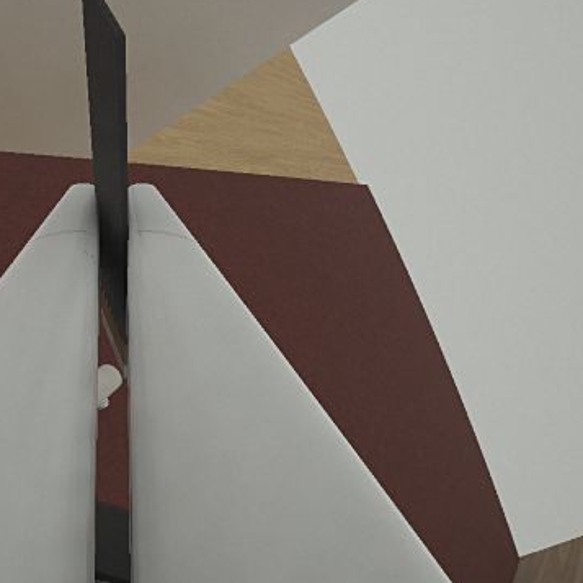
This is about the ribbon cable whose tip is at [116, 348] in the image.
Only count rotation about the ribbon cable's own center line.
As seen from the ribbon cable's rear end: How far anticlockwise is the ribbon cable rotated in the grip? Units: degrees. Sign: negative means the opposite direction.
19
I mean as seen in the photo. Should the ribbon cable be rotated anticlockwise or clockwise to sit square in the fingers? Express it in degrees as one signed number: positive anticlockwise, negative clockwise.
-19
